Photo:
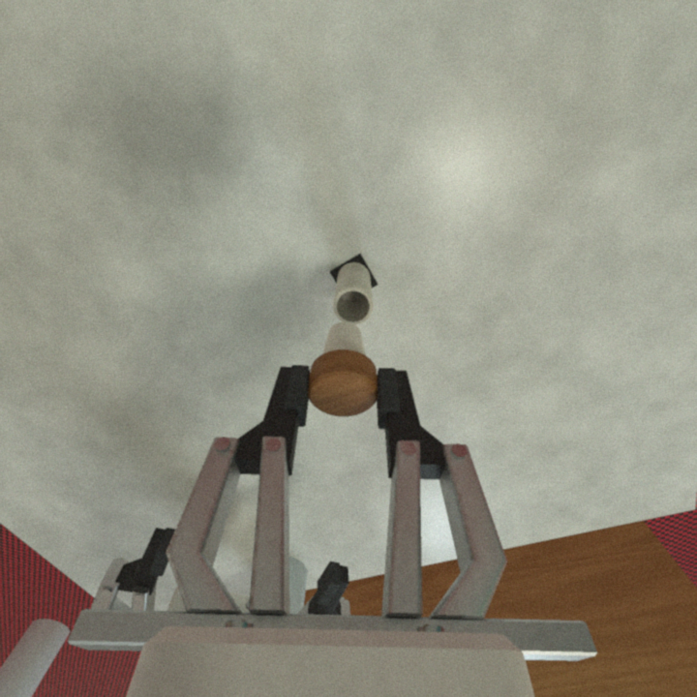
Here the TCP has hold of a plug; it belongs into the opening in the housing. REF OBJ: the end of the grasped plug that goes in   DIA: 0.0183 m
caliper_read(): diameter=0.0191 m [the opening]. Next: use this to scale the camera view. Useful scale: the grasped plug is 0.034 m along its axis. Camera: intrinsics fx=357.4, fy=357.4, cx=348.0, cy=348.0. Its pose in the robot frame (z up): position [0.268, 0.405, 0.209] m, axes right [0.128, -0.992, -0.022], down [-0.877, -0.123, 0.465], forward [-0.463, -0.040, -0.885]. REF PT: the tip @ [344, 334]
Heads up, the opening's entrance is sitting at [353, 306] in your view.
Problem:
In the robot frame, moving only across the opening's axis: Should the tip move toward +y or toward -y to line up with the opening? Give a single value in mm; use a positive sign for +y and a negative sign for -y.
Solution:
-4.1
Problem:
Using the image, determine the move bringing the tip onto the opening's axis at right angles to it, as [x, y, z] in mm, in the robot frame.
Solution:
[-7.5, -4.1, 0.0]
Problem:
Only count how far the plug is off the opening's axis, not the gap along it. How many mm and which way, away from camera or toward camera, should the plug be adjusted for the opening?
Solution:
7.9 mm away from the camera.
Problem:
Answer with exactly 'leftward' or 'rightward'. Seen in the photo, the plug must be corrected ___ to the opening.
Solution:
rightward
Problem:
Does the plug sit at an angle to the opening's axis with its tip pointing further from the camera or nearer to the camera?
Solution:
nearer
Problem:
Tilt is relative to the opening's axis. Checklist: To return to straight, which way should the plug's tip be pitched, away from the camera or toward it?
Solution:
The tip should be pitched 16° away from the camera.
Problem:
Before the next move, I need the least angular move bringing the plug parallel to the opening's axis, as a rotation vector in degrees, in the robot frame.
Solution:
[-2, 15, 0]
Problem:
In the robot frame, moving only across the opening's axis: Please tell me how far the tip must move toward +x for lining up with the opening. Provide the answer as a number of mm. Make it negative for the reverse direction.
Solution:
-7.5
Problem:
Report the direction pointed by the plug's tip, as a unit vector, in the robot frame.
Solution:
[0.27, 0.04, -0.96]
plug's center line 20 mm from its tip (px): [343, 368]
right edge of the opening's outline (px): [369, 307]
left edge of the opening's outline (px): [336, 306]
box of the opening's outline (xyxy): [336, 291, 369, 321]
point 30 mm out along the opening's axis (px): [352, 328]
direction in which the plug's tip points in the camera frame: [0.01, -0.69, 0.73]
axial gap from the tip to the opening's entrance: 54.1 mm
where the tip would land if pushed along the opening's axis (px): [347, 293]
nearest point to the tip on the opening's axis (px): [351, 351]
